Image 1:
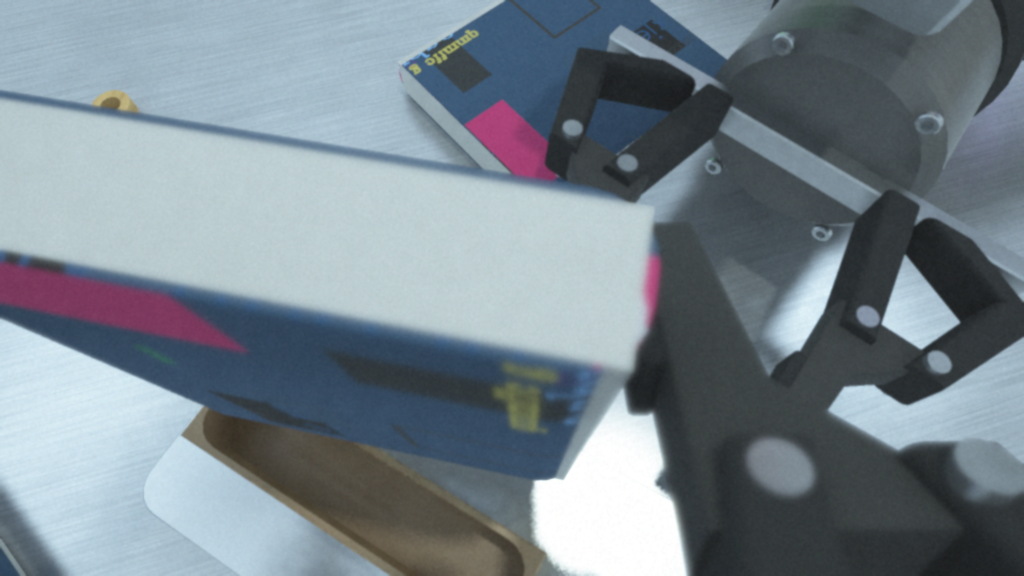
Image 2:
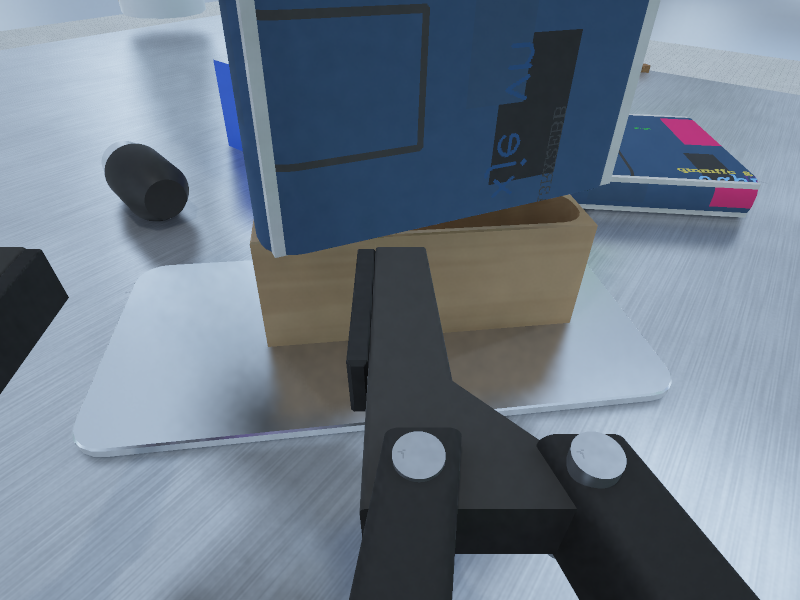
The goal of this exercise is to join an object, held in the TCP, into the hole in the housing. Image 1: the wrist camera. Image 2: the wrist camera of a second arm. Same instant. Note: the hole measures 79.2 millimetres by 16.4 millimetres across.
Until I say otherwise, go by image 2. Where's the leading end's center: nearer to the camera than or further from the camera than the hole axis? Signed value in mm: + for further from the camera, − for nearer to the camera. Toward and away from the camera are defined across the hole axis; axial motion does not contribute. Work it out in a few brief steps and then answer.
Image 2: leading end at (446, 202), hole at (423, 213)
Image 1: leading end at (387, 408), hole at (356, 491)
Let g be the gap along the axis, d the offset away from image 2's camera, and s the offset to the right in image 2
s ≈ 4.8 mm
In image 2 it looks 2.5 mm out along the axis: 0.88 g + 0.47 d - 0.01 s = 2.5
In image 1 it looks -17.0 mm across the axis (down is positive): 0.92 d - 0.39 s = -17.0
Solving: g = 11.7 mm, d = -16.4 mm
=> -16.4
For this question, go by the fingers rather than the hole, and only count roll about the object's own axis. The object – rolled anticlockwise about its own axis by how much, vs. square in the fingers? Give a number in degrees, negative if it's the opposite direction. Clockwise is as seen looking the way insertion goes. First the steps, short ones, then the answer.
Across its leading end, its midline runs from (259, 240) to (588, 172)
Square in the fingers, that would run from (276, 261) to (563, 161)
So it's rolled about 12° clockwise
=> -12
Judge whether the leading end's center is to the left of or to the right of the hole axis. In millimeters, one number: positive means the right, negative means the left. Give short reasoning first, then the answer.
Leading end at (446, 202), hole at (423, 213)
Gap along the axis ≈ 11.5 mm
Pushed straight in, it lands at (442, 249)
Its miss has a component of 20.6 px to the right
Scale that way ≈ 4.26 px/mm
Offset = 20.6 / 4.26 = 4.8 mm
=> 4.8
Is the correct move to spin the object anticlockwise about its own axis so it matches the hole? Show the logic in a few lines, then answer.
Across its leading end, its midline runs from (259, 240) to (588, 172)
Matched to the hole, that would run from (253, 210) to (621, 194)
So it's rolled about 18° anticlockwise
=> No
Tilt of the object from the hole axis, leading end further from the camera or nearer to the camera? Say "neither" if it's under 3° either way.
neither
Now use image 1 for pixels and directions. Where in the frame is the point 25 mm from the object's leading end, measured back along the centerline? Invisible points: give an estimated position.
(356, 378)
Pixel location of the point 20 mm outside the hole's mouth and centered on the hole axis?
(330, 481)
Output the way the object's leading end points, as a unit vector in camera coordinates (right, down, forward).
[0.02, 0.39, 0.92]
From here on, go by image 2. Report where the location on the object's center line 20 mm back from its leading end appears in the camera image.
(454, 103)
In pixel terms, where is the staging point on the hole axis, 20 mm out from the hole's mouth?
(428, 133)
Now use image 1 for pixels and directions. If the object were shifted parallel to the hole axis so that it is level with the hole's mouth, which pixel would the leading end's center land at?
(397, 420)
